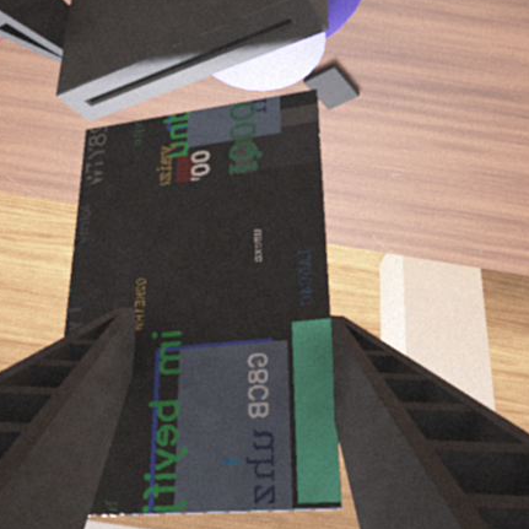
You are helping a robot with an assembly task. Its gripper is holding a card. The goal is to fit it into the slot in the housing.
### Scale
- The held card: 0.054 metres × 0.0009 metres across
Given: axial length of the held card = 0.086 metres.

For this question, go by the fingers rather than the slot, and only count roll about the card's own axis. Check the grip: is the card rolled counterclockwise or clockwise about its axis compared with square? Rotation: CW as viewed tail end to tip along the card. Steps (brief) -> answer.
Across its tip, its midline runs from (92, 128) to (311, 90)
Square in the fingers, that would run from (82, 109) to (312, 111)
So it's rolled about 16° counterclockwise
Answer: Counterclockwise
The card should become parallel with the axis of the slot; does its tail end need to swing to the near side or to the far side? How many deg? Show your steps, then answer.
If it were straight, the card would be seen about 54° from end-on
It's seen about 53° from end-on
Its tail end leans 54 - 53 = 1° to the near side, so its tip points to the far side
Answer: 1° to the far side
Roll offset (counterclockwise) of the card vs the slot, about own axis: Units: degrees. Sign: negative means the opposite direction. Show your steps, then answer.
Across its tip, its midline runs from (92, 128) to (311, 90)
Matched to the slot, that would run from (108, 145) to (299, 70)
So it's rolled about 16° clockwise
Answer: -16
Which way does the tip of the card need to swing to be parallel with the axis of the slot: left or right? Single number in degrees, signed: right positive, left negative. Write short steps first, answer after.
Tip at (197, 110)
50 mm back along its center line: (191, 319)
If it were straight, that would be at (184, 321)
The difference has a component of 6.8 px right
At about 5.14 px/mm, that's 6.8 / 5.14 = 1.3 mm
Its tail end leans asin(1.3 / 50) = 1° that way, so its tip points left
Answer: 1
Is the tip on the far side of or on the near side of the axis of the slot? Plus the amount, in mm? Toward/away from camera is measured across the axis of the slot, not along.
4.9 mm to the far side
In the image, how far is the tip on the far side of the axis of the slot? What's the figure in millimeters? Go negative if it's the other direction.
4.9
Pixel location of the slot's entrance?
(182, 66)
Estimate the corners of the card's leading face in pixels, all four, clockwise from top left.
(91, 127), (310, 89), (311, 91), (92, 130)
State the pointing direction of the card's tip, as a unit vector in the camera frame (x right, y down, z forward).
[0.02, -0.89, 0.45]
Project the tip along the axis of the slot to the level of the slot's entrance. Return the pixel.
(198, 81)
